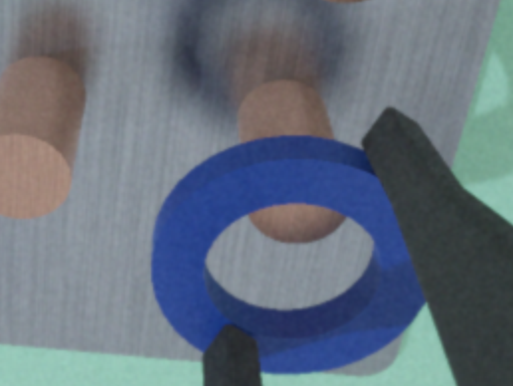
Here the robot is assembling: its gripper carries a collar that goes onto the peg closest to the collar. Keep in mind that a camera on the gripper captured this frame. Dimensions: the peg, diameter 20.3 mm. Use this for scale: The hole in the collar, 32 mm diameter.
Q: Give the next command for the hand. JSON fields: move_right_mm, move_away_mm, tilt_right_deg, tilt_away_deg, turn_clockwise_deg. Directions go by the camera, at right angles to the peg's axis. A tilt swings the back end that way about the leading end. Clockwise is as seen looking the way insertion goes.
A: {"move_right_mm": 3.4, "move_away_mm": -2.9, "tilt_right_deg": 0, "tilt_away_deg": 0, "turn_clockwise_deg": 0}
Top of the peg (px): [298, 203]
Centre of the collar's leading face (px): [287, 246]
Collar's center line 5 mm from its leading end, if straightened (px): [291, 266]
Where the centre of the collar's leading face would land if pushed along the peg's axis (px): [283, 217]
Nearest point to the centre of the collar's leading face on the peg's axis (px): [303, 231]
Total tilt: 0.0°
